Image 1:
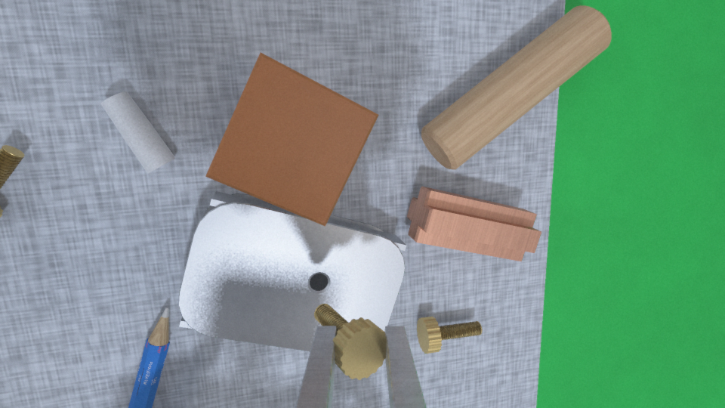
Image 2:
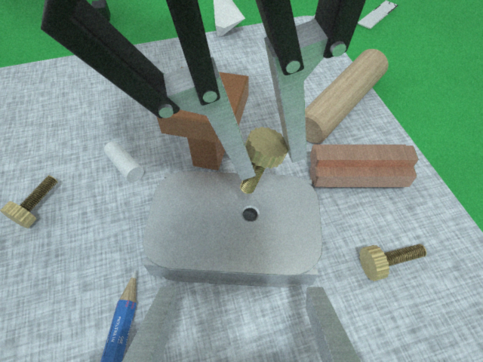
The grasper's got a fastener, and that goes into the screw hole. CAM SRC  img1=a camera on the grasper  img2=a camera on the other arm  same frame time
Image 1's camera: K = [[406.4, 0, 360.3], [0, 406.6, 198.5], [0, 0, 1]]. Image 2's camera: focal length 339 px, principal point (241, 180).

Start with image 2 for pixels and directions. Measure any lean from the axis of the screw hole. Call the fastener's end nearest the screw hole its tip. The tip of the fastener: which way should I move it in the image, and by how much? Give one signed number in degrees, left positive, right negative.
-17°

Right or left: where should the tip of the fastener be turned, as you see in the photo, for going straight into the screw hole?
right

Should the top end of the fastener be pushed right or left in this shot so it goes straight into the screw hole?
Left.

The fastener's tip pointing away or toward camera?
toward

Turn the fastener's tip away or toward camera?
away

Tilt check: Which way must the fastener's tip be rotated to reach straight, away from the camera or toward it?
The tip must be rotated 6° away from the camera.

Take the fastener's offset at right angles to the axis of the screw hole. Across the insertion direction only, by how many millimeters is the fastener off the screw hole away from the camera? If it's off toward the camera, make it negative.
-1 mm

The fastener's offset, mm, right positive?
-2 mm

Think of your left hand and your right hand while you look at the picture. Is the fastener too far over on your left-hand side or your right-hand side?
It's too far over on the left-hand side.
